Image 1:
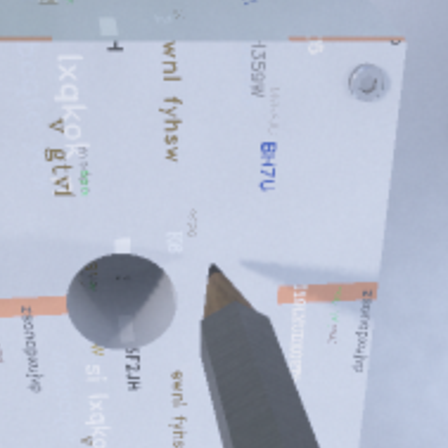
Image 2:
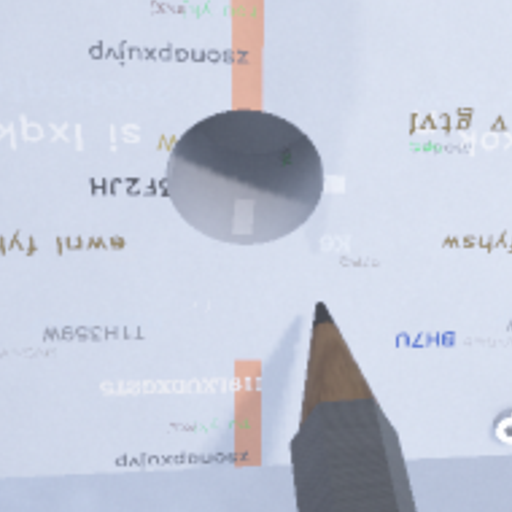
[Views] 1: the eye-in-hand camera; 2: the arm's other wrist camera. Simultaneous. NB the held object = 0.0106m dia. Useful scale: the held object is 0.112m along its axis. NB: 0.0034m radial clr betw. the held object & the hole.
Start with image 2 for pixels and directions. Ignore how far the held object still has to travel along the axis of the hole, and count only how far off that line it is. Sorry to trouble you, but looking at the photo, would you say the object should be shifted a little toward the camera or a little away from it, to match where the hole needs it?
toward
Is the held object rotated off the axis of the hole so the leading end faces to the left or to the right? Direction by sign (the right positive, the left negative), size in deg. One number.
-5
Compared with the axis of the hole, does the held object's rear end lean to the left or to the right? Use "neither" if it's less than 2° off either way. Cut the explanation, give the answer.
right
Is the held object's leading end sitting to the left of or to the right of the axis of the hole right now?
right
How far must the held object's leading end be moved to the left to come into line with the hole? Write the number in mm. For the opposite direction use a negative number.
8.6
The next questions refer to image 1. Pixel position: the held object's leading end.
(212, 266)
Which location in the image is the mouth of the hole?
(122, 303)
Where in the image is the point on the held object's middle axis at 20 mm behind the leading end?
(231, 325)
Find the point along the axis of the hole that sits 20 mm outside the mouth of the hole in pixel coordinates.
(130, 372)
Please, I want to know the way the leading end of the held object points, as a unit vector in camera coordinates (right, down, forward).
[-0.19, -0.56, 0.80]
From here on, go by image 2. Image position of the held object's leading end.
(320, 305)
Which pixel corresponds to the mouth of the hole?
(246, 179)
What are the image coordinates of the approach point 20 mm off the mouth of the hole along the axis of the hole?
(238, 273)
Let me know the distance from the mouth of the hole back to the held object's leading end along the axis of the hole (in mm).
5.2
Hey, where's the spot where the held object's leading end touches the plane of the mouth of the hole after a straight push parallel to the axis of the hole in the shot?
(319, 280)
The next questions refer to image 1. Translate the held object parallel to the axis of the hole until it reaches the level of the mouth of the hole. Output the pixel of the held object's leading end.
(208, 251)
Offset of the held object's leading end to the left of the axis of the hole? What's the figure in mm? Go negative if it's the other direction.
-14.8
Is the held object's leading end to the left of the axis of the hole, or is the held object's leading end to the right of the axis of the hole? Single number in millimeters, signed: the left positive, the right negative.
-14.8
